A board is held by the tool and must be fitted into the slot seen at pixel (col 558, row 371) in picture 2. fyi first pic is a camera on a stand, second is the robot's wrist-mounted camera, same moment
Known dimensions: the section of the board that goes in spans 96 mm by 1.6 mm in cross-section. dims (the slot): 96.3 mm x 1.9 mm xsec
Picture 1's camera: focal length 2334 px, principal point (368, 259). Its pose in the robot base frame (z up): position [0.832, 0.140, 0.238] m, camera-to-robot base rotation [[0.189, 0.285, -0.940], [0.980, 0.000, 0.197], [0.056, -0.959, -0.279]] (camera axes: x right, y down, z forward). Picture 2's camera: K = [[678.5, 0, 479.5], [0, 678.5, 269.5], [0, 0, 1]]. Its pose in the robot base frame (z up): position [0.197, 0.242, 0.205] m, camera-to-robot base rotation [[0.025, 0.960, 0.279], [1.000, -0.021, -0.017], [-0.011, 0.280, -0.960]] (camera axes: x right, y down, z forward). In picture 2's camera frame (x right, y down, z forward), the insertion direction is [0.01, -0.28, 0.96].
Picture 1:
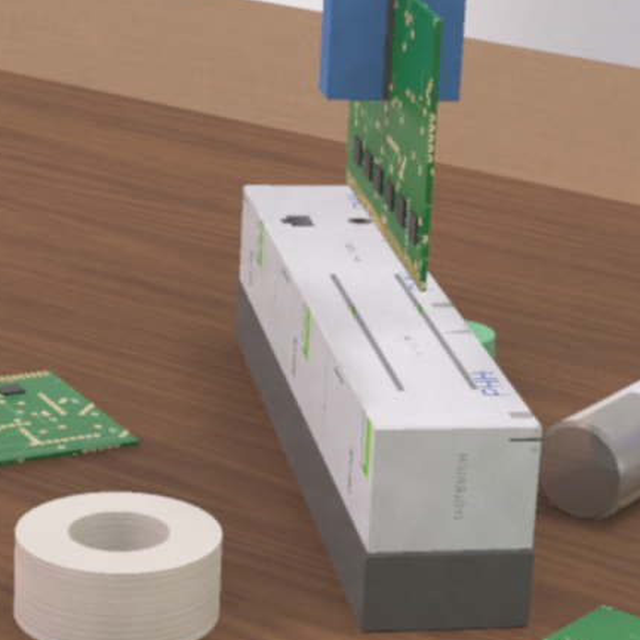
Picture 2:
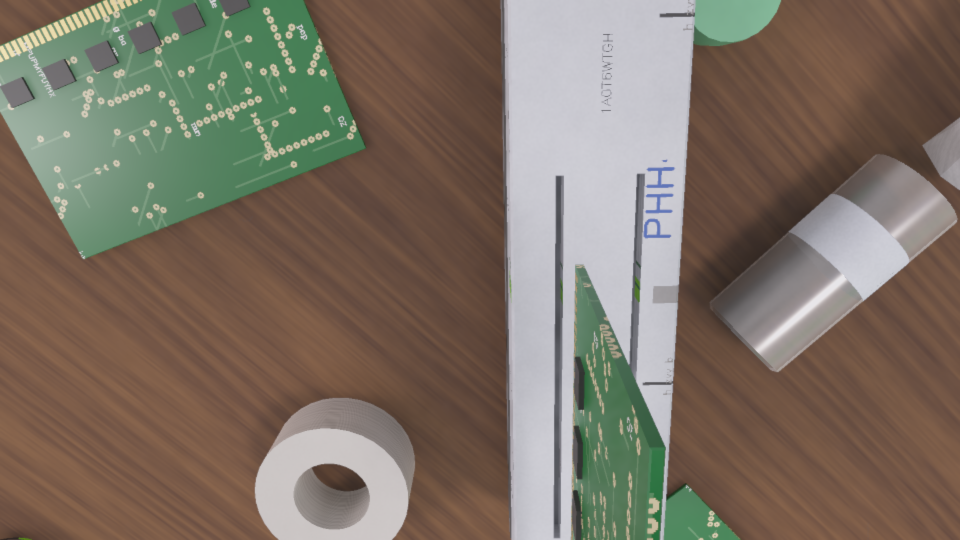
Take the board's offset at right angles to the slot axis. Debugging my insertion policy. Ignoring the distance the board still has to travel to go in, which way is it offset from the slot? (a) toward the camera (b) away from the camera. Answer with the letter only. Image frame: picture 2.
b

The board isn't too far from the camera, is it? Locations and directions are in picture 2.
Yes, it is.

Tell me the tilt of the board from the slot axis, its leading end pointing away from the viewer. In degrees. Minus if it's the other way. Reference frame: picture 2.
-1
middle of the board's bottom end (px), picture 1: (382, 232)
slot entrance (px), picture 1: (364, 328)
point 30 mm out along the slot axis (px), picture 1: (370, 216)
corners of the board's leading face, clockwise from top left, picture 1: (347, 184), (352, 184), (424, 288), (417, 288)
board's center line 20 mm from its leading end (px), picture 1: (386, 155)
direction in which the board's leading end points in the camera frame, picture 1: [-0.05, 0.96, 0.29]
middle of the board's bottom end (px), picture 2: (575, 484)
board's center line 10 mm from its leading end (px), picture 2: (581, 514)
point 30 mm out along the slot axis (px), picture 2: (573, 434)
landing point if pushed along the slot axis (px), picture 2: (560, 416)
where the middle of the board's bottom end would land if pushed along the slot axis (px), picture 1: (376, 343)
